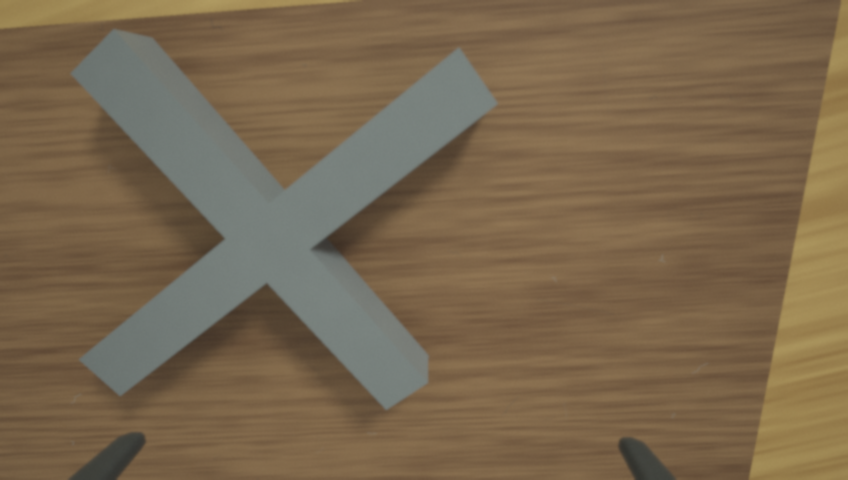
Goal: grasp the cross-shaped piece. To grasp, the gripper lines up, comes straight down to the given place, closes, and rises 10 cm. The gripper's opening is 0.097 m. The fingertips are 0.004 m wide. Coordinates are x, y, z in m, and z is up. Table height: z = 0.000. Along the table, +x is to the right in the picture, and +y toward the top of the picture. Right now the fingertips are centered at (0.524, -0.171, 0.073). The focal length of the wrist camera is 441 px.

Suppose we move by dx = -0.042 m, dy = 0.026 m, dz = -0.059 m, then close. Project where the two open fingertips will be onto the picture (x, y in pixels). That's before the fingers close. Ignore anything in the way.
(111, 236) and (417, 237)

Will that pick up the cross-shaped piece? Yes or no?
Yes

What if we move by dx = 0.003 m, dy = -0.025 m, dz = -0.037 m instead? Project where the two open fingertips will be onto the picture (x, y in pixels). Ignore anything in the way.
(245, 417) and (567, 420)

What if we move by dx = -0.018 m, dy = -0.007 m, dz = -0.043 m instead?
(177, 353) and (496, 356)

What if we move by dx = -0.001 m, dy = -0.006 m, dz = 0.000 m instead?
(147, 462) and (610, 467)

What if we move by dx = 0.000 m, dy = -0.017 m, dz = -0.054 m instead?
(254, 362) and (545, 364)

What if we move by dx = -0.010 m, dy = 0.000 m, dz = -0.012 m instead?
(135, 400) and (554, 404)
